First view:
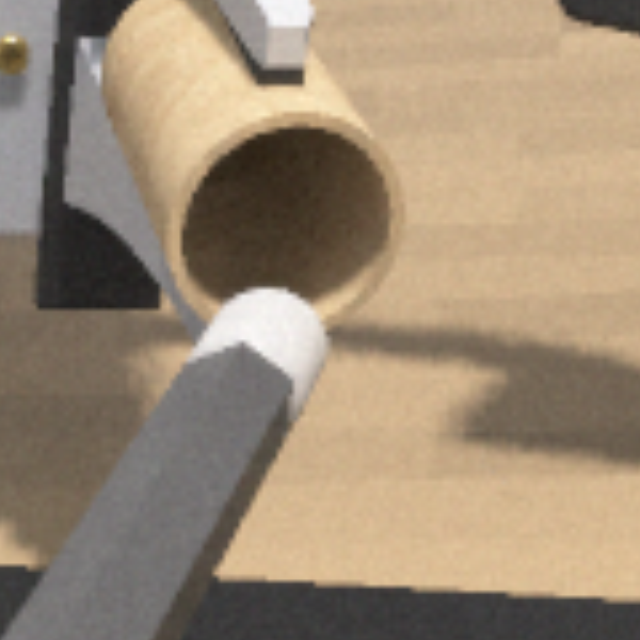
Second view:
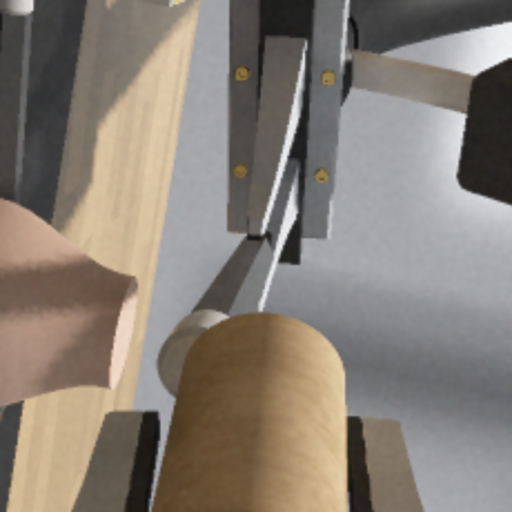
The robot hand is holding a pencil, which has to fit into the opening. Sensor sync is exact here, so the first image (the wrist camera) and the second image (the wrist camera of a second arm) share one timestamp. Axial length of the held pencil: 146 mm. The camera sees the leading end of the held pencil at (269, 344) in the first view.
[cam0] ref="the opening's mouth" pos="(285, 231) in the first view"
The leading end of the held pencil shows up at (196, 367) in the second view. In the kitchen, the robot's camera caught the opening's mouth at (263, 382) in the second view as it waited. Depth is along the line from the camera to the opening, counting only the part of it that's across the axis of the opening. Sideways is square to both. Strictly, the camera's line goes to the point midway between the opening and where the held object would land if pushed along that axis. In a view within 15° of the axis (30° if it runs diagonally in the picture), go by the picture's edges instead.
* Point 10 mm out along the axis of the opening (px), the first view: (307, 269)
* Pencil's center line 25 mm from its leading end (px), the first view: (208, 446)
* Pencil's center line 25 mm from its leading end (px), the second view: (215, 331)
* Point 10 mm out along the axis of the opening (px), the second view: (267, 339)
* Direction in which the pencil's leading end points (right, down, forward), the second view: [-0.06, 0.24, -0.97]
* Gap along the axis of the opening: 3.7 mm
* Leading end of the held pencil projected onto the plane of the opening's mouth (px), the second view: (192, 384)
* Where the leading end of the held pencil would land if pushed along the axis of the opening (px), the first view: (262, 329)
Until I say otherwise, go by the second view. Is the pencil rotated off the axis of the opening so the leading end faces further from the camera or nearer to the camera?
Nearer
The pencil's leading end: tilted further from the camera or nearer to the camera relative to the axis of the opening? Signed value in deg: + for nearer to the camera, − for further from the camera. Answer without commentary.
21
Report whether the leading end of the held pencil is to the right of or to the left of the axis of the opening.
Left
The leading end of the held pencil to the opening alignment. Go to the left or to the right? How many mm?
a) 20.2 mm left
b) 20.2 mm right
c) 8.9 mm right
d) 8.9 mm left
c
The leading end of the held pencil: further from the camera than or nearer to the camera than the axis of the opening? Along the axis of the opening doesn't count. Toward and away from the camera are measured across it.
Further
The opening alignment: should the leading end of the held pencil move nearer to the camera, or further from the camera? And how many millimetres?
Nearer, 1.9 mm
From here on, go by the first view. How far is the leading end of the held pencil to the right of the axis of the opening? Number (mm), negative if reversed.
-5.6
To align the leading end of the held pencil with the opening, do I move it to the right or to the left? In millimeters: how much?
Right, 5.6 mm
